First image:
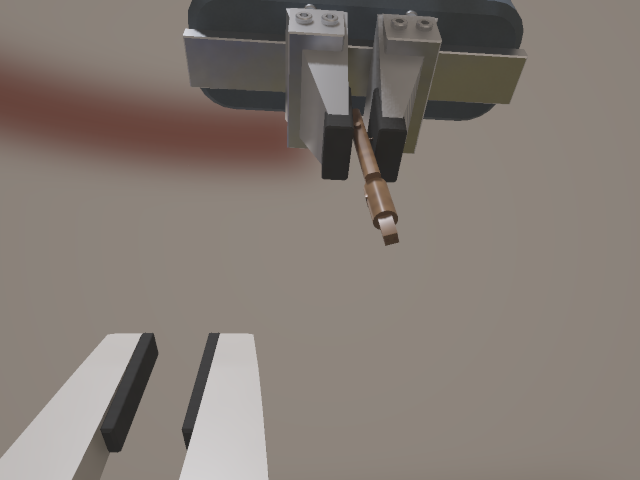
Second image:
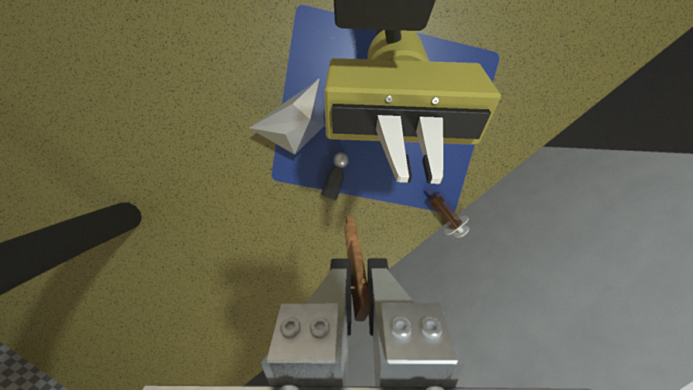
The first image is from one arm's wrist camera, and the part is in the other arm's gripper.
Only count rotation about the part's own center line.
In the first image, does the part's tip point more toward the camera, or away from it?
toward
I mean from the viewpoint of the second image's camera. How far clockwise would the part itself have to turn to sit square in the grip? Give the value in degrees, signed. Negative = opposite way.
-17
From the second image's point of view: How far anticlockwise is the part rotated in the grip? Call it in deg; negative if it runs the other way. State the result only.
-17
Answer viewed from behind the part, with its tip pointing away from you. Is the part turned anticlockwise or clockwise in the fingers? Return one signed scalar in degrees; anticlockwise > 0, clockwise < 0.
-17
